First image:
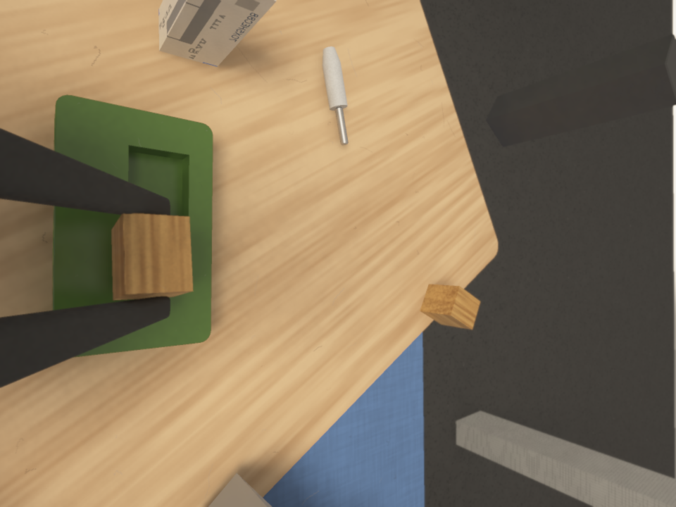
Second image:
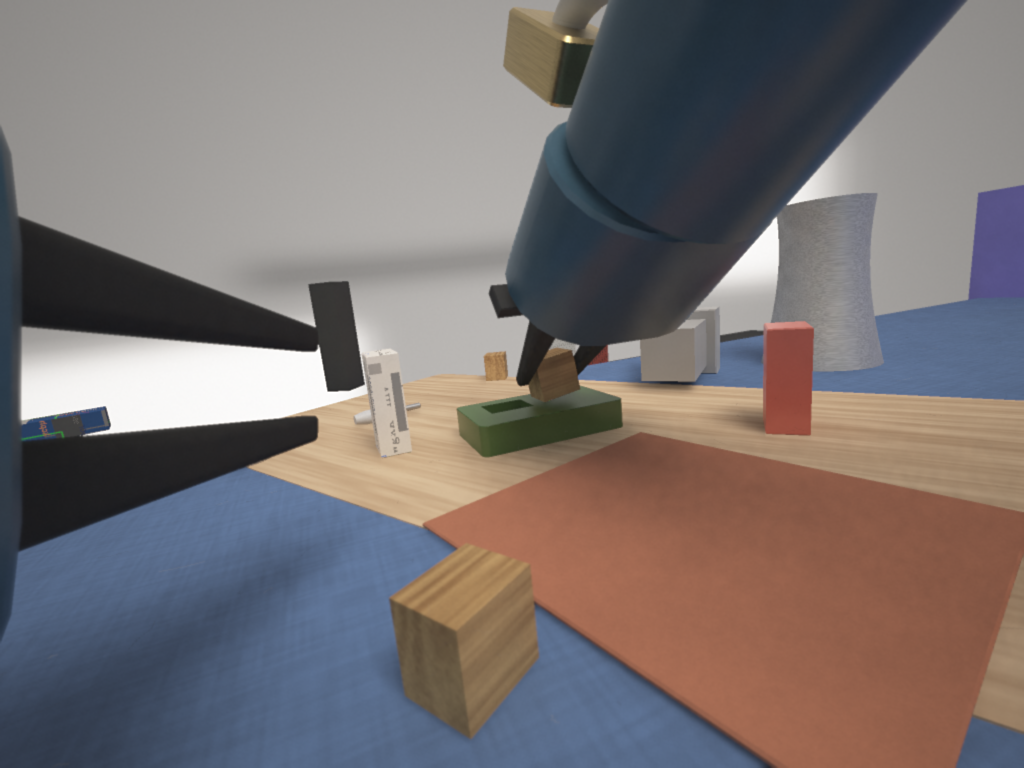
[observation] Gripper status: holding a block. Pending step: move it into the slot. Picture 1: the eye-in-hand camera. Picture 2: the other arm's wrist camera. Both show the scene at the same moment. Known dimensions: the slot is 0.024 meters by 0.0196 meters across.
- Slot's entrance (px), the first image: (159, 185)
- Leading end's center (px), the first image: (143, 264)
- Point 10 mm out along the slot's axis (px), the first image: (167, 180)
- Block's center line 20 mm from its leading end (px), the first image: (157, 254)
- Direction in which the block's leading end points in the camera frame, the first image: [-0.58, 0.15, 0.80]
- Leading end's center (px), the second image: (555, 393)
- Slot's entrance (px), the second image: (506, 406)
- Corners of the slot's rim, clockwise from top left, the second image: (480, 406), (520, 399), (534, 405), (491, 413)
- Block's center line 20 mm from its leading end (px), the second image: (547, 358)
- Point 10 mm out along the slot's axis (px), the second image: (504, 388)
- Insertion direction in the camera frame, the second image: [0.09, 0.98, 0.20]
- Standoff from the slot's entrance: 3.7 mm
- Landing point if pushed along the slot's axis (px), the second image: (555, 399)
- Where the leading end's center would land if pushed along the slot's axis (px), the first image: (140, 264)

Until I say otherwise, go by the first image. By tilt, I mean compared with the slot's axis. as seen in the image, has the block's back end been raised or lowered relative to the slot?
it's been raised.

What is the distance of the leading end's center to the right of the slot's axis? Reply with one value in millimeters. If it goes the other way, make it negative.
-6.0

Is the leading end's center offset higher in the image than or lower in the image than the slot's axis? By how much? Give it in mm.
Lower, 27.1 mm

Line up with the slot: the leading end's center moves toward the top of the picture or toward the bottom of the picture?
Up

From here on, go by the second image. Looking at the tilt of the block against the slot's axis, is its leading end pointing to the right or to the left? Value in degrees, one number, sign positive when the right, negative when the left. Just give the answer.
8
